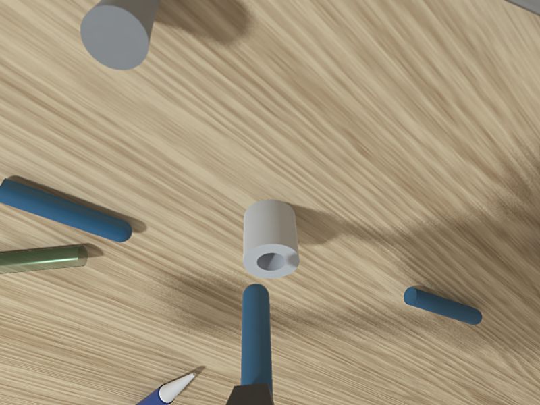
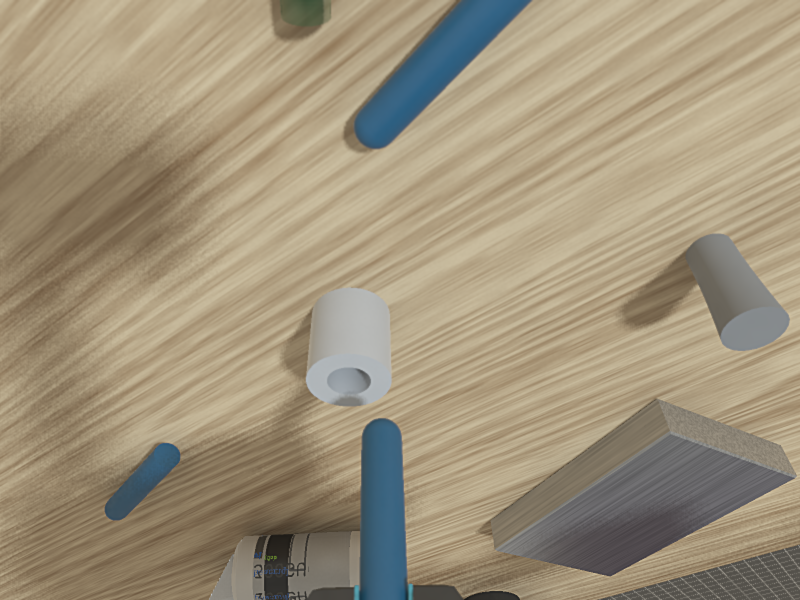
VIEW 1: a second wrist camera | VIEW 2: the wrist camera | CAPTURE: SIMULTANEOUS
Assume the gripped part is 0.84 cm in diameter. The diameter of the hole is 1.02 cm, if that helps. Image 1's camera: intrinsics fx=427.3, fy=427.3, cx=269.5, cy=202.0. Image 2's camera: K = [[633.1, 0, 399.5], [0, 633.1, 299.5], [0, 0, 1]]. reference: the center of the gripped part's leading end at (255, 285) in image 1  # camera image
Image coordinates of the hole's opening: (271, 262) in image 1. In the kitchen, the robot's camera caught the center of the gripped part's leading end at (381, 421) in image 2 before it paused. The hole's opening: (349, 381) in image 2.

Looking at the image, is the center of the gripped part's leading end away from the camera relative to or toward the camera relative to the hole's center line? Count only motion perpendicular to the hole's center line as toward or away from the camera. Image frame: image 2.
toward
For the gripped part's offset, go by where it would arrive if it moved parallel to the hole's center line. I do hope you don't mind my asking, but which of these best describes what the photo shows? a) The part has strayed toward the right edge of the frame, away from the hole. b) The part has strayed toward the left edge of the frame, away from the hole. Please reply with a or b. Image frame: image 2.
a
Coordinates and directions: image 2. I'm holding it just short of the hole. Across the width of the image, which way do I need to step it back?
To the left.
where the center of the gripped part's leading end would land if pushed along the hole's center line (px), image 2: (380, 368)
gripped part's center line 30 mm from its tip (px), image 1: (256, 381)
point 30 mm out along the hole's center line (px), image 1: (274, 342)
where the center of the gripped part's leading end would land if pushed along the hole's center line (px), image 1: (255, 250)
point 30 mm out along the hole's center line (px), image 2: (345, 502)
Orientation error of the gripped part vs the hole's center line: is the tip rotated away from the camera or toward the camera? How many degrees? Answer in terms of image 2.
0°
